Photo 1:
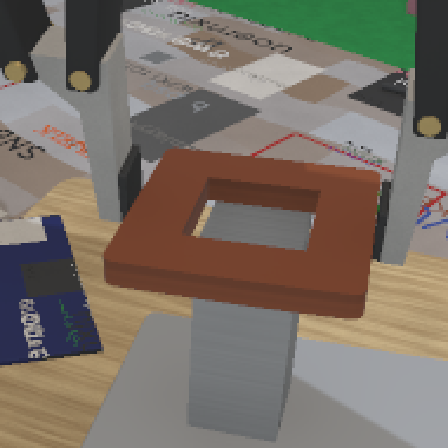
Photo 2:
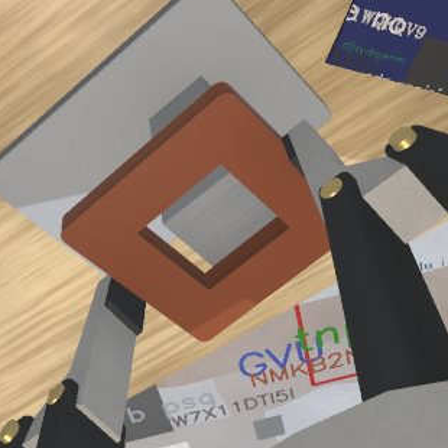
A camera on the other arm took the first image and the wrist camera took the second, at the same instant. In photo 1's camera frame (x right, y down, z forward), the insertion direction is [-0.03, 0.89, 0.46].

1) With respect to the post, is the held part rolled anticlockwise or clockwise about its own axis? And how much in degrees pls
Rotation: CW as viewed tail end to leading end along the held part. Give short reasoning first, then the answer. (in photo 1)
Across its leading end, its midline runs from (138, 220) to (372, 250)
Matched to the post, that would run from (138, 219) to (371, 251)
So it's rolled about 1° anticlockwise
=> 1° anticlockwise

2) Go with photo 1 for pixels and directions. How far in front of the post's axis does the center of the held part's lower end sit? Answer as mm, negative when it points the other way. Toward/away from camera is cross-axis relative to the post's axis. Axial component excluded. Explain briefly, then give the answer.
Photo 1: leading end at (253, 235), post at (256, 227)
Photo 2: leading end at (209, 214), post at (226, 223)
Let g be the gap along the axis, d the offset away from photo 1's camera, and s the offset to the right in photo 1
s ≈ -0.6 mm
In photo 1 it looks -1.9 mm out along the axis: 0.85 g + 0.53 d = -1.9
In photo 2 it looks -3.6 mm across the axis (right is positive): 0.58 d - 0.82 s = -3.6
Solving: g = 2.2 mm, d = -7.1 mm
=> 7.1

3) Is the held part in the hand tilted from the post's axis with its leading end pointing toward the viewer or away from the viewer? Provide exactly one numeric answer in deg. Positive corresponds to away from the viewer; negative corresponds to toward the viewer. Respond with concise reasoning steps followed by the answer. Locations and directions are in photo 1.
Leading end at (253, 235)
10 mm back along its center line: (254, 199)
If it were straight, that would be at (255, 199)
The difference has a component of 0.3 px away from the viewer
At about 2.13 px/mm, that's 0.3 / 2.13 = 0.1 mm
Its tail end leans asin(0.1 / 10) = 1° that way, so its leading end points toward the viewer
=> -1

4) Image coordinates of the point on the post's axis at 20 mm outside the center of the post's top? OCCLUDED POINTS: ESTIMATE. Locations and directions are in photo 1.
(262, 156)

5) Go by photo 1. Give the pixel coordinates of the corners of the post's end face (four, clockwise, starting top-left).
(218, 195), (312, 210), (298, 263), (194, 246)

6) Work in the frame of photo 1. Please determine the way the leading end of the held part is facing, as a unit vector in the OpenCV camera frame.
[-0.01, 0.89, 0.45]

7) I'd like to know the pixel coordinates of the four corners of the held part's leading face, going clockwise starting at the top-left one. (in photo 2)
(57, 220), (221, 76), (354, 209), (200, 326)

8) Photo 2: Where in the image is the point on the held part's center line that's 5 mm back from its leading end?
(213, 226)

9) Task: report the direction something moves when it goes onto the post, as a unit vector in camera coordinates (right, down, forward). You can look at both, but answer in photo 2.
[-0.08, -0.43, 0.90]

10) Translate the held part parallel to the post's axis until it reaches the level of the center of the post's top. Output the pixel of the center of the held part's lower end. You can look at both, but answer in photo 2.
(208, 209)

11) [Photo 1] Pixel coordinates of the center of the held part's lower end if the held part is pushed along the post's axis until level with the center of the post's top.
(252, 243)

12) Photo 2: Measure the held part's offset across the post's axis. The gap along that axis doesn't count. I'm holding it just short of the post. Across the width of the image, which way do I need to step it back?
To the right.

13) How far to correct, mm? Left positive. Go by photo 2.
-3.7 mm
